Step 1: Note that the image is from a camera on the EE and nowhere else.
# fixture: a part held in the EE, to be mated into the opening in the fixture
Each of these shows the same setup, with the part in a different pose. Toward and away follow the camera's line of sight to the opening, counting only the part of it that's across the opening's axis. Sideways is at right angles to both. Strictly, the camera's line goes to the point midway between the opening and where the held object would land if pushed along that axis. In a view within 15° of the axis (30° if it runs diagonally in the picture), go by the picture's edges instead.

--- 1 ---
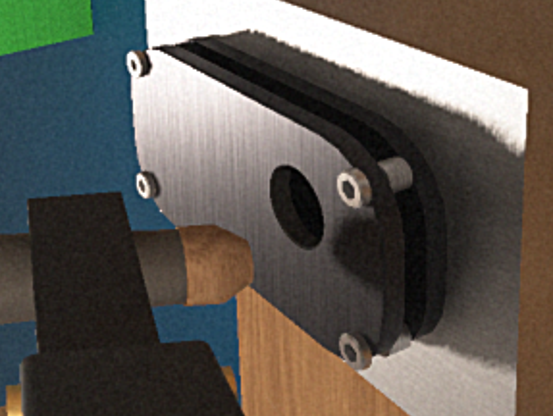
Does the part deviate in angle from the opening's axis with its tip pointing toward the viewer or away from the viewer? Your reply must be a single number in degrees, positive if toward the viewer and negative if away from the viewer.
16
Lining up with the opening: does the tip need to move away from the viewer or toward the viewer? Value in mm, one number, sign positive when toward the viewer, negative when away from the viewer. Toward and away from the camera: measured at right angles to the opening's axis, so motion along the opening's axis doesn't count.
4.9
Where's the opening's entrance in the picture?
[295, 207]
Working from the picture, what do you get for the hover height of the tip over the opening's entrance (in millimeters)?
9.4

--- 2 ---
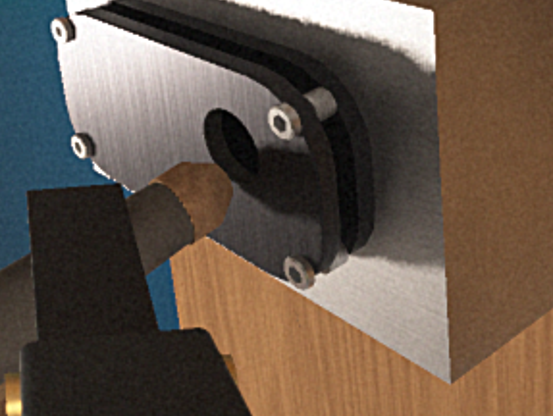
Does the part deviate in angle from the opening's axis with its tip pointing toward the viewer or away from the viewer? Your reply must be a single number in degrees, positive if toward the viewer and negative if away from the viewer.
5
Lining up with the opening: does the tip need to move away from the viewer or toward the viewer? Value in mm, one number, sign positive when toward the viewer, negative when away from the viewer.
4.0
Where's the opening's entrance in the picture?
[230, 146]
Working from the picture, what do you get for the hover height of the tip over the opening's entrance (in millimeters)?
2.7

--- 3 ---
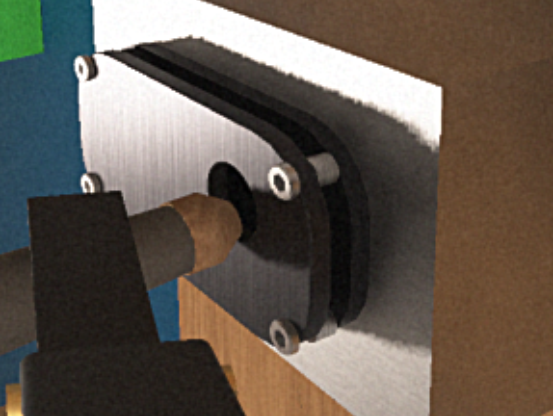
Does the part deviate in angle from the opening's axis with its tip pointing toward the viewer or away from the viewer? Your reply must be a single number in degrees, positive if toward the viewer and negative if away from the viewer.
1
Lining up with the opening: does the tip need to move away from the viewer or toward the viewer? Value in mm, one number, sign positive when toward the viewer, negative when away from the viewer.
2.1
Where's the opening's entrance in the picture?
[231, 201]
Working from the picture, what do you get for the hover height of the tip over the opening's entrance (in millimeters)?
0.3

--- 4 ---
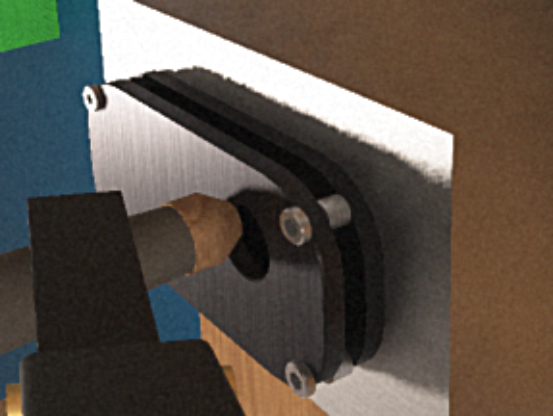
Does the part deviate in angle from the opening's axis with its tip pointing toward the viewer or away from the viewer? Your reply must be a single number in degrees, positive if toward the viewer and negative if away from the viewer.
0
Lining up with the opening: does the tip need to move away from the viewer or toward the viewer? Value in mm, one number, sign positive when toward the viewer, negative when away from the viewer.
1.3
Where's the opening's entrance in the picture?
[243, 241]
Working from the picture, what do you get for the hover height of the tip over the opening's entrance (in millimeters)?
0.1

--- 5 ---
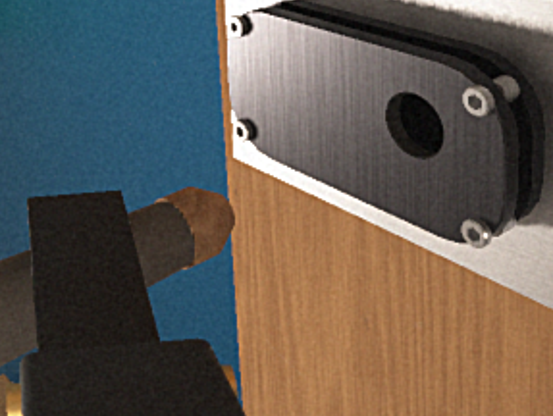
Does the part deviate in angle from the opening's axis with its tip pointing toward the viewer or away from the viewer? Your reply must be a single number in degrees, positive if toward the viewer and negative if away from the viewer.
0
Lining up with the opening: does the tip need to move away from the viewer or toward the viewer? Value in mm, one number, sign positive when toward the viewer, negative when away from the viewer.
0.0
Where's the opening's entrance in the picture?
[414, 125]
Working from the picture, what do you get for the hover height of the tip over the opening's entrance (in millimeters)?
52.4

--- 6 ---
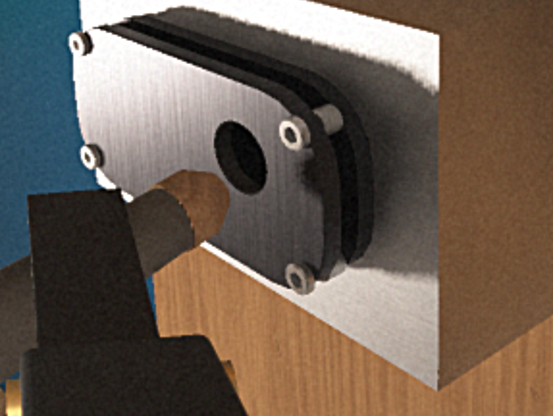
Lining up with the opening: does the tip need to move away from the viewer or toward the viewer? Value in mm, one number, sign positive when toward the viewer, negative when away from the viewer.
-2.1
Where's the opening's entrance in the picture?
[239, 157]
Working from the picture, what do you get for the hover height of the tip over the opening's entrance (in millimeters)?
9.2

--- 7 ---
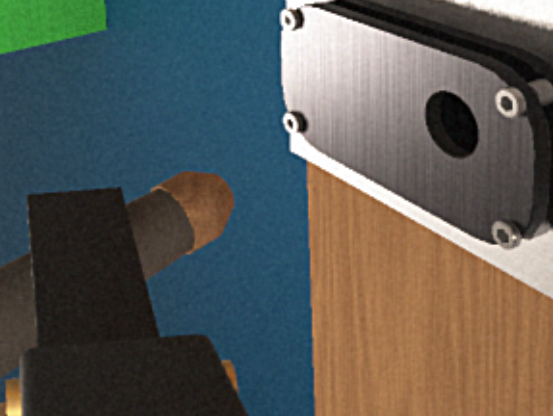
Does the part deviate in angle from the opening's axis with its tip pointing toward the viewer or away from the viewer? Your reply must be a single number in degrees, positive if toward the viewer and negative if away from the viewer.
-2
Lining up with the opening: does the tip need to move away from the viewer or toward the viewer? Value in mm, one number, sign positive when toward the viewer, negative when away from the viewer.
-7.1
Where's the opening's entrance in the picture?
[450, 124]
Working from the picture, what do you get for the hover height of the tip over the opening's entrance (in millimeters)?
60.3

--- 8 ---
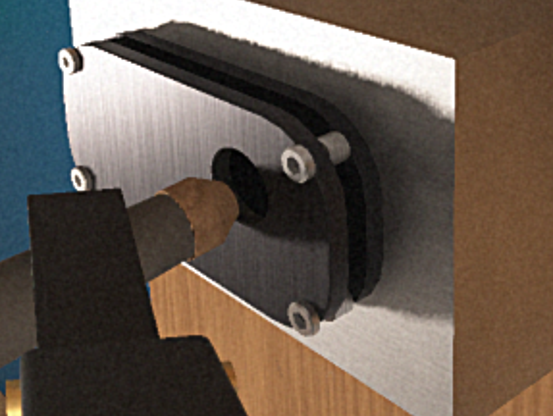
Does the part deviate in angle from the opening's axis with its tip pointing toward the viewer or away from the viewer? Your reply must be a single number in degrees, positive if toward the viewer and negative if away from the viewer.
6
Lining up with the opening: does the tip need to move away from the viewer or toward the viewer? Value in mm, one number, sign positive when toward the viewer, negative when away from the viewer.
3.9
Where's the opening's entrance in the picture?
[238, 187]
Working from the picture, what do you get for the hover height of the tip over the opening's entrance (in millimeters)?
0.9
